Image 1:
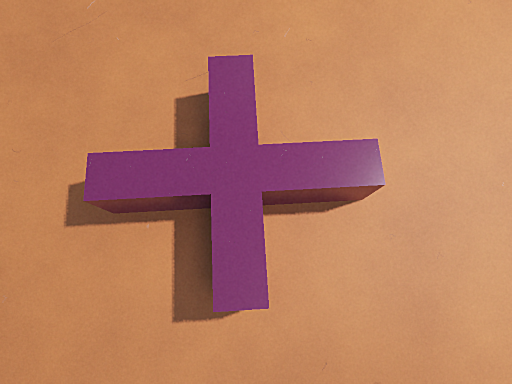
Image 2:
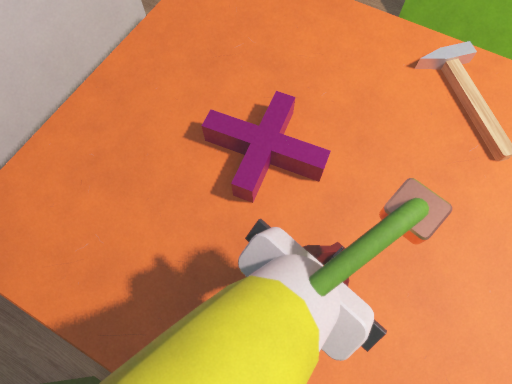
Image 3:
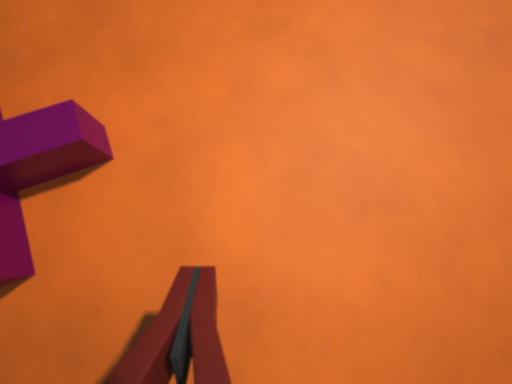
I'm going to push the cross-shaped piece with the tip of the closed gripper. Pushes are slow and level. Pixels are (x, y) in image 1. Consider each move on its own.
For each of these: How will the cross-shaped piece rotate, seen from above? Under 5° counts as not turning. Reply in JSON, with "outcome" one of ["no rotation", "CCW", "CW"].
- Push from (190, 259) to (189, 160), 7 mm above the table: {"outcome": "CW"}
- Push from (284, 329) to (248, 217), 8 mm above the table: {"outcome": "CW"}
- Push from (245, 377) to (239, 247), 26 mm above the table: {"outcome": "no rotation"}
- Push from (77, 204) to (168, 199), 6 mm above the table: {"outcome": "no rotation"}
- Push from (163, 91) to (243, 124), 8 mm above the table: {"outcome": "CW"}
